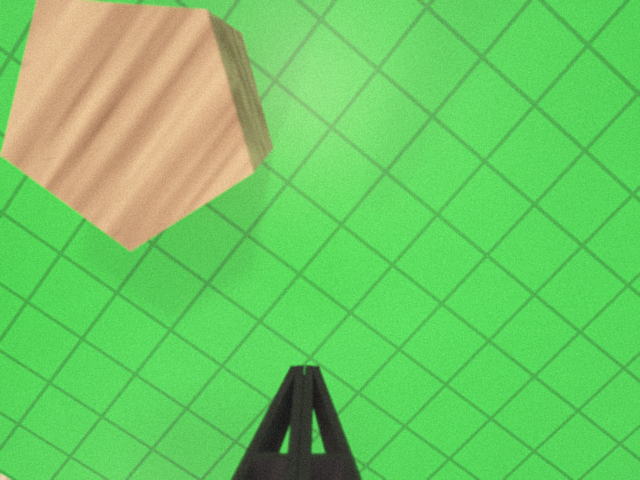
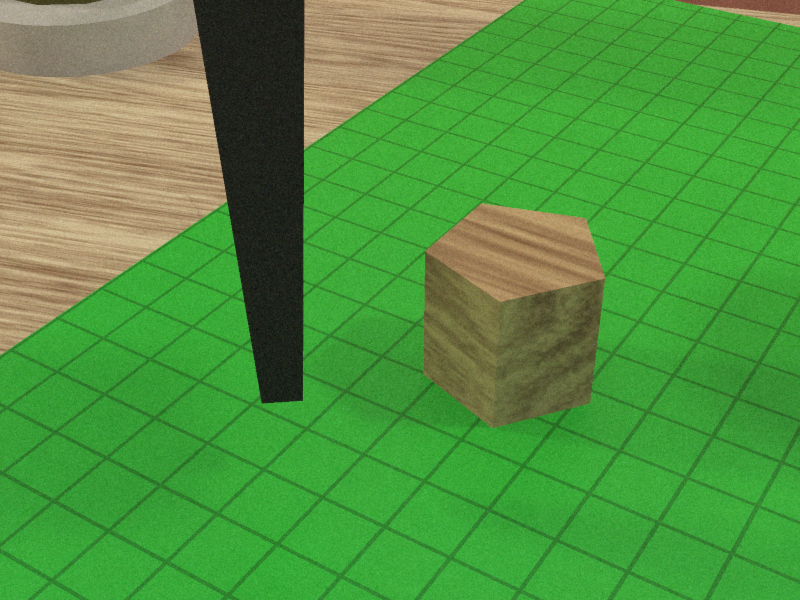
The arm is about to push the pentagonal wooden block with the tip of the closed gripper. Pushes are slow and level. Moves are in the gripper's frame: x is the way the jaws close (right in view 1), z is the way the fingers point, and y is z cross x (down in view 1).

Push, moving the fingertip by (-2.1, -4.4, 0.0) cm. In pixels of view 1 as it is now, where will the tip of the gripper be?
(193, 175)

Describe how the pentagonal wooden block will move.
It slides along with almost no turn.

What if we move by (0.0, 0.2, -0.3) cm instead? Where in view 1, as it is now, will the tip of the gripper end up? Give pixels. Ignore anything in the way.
(304, 397)

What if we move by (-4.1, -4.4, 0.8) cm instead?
(100, 166)

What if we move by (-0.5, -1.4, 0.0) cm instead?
(281, 323)

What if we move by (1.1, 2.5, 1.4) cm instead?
(352, 443)
